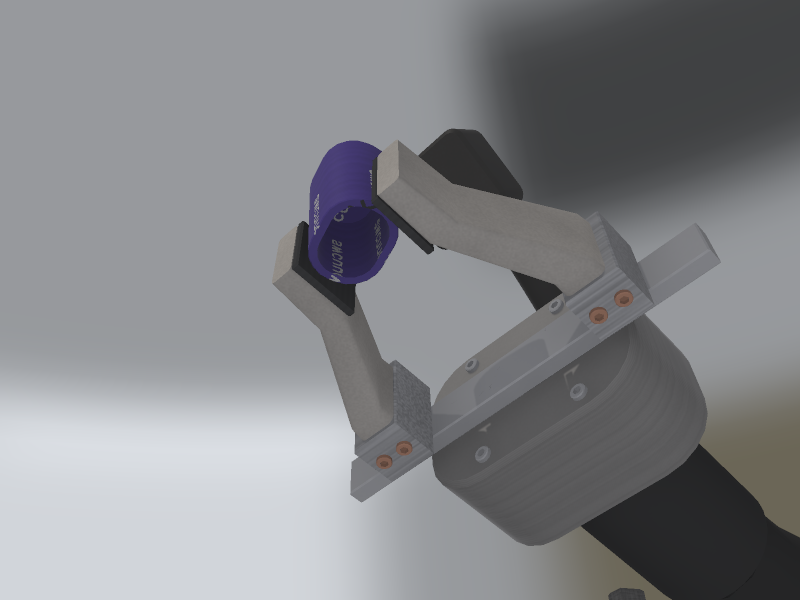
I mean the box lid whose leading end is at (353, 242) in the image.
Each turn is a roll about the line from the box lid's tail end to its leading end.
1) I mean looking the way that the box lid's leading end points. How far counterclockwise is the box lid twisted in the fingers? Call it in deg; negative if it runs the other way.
-20
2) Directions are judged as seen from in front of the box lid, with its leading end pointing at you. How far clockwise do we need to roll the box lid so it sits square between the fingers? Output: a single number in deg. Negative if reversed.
20
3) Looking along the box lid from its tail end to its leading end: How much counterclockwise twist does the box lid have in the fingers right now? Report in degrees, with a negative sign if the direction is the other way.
-20
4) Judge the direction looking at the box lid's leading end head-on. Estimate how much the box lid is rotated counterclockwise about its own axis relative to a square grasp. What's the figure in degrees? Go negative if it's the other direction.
20
